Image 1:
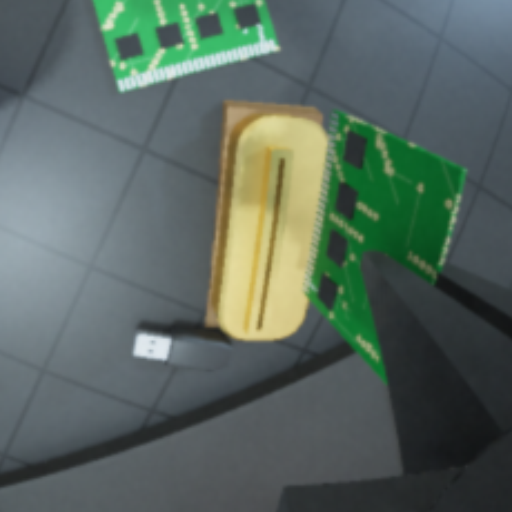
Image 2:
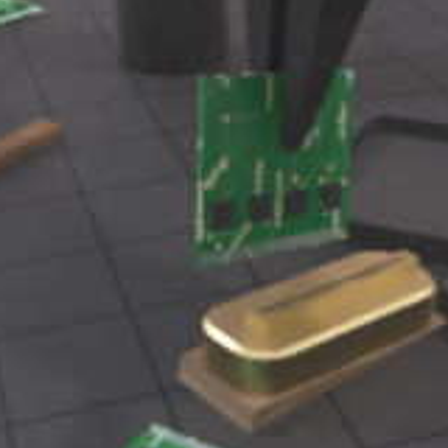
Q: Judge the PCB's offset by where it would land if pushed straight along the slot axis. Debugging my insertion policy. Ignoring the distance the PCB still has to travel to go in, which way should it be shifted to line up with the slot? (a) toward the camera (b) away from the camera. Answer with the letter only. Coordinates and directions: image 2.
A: b

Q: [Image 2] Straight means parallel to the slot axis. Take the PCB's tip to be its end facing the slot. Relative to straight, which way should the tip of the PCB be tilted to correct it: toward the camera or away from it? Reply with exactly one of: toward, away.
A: away

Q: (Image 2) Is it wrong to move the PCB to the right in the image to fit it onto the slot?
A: No
